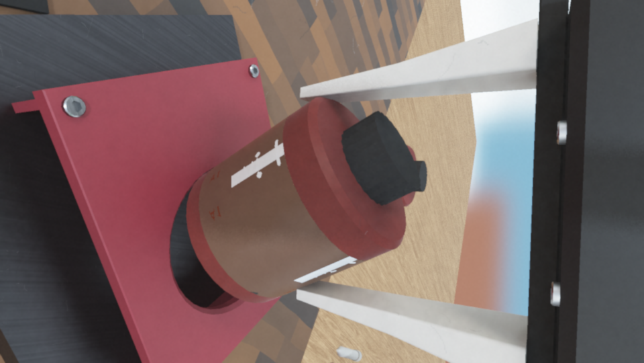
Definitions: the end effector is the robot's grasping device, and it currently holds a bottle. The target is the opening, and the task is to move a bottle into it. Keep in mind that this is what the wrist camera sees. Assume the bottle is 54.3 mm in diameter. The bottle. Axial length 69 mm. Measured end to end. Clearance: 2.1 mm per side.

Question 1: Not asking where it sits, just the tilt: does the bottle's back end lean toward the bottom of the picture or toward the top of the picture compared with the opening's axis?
Up
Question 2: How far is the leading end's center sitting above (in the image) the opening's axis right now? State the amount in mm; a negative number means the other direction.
2
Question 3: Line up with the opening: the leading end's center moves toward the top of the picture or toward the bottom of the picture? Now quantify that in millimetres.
Down, 2 mm
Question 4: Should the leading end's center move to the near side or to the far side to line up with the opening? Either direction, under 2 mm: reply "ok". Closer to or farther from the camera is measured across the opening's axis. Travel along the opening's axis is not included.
Far side
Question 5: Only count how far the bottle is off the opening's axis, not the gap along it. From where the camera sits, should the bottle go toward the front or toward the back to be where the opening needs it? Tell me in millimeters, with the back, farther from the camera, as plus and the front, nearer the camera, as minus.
+7 mm
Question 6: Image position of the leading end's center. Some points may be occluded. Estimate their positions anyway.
(242, 234)
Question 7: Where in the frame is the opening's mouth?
(231, 237)
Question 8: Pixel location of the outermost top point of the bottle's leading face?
(232, 177)
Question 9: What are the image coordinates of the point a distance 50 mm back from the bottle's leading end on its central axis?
(348, 176)
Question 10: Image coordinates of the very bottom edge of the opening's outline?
(219, 309)
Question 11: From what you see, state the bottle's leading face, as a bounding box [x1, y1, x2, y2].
[187, 176, 286, 299]
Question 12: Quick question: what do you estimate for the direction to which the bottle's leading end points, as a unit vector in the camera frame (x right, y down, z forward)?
[-0.79, 0.44, 0.43]
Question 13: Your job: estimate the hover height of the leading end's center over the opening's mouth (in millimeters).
12 mm
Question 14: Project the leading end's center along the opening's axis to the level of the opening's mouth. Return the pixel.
(220, 231)
